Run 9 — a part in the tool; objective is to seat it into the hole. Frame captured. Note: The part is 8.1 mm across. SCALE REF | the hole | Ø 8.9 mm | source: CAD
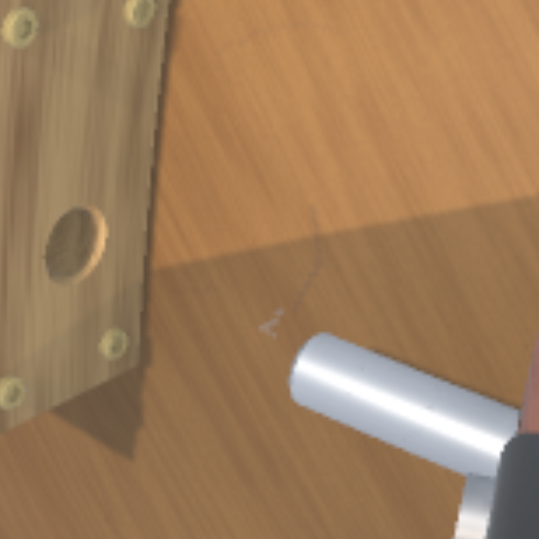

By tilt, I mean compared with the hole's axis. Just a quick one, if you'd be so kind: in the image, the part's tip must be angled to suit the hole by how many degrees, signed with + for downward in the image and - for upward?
-2°

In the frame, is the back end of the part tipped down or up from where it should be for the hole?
up

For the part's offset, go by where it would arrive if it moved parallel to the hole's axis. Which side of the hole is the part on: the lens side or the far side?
the far side

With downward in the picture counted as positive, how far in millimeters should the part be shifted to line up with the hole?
-0.7 mm

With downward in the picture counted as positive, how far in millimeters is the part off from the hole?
+0.7 mm

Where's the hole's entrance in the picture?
(76,245)

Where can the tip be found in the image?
(306,365)

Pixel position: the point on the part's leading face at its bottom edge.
(294,394)

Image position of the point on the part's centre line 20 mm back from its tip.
(474,436)

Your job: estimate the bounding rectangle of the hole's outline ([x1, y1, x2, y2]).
[49, 210, 102, 280]

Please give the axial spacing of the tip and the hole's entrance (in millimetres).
34.3 mm

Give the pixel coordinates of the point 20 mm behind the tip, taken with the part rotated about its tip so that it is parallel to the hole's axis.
(469,440)

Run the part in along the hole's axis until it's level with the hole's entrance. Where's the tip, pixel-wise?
(82,255)
